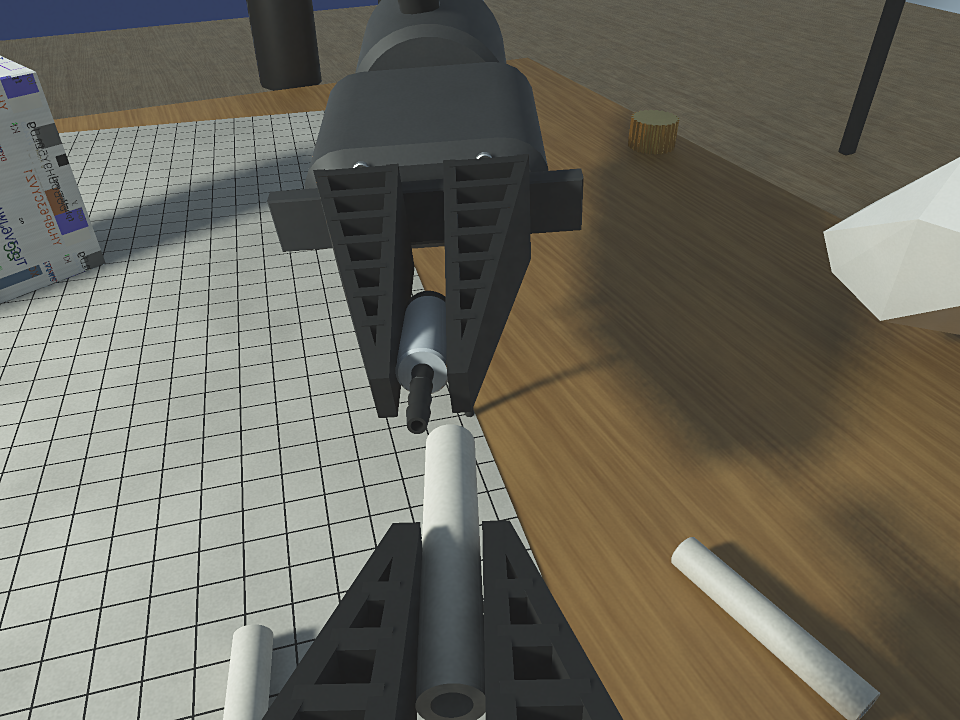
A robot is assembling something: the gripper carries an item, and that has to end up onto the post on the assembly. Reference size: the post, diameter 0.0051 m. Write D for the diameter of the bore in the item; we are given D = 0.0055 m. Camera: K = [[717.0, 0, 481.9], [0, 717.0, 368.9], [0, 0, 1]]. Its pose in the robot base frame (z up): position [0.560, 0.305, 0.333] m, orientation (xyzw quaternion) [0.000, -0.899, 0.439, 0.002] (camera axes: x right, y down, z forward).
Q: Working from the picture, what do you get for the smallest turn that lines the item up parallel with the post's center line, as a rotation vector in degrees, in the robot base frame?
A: [3, 0, -1]
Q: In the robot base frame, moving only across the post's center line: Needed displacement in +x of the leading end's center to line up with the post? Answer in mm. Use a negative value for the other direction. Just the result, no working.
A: 7
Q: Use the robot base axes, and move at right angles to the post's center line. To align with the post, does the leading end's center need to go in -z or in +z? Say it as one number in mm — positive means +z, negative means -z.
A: 0
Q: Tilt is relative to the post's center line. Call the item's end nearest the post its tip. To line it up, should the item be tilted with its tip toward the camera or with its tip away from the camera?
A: Tilt it 2.6° with its tip away from the camera.
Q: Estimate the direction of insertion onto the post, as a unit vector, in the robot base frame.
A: [0.02, -0.99, -0.14]
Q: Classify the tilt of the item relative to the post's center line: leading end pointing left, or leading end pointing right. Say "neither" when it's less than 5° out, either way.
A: neither
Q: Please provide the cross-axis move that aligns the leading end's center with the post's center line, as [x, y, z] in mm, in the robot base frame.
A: [6.7, 0.1, 0.0]
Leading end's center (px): (450, 442)
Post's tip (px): (416, 425)
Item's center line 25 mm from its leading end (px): (451, 541)
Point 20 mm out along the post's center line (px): (409, 492)
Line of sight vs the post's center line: 34.7°
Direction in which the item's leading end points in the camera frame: [-0.04, -0.54, 0.84]
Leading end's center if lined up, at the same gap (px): (415, 443)
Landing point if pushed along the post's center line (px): (451, 425)
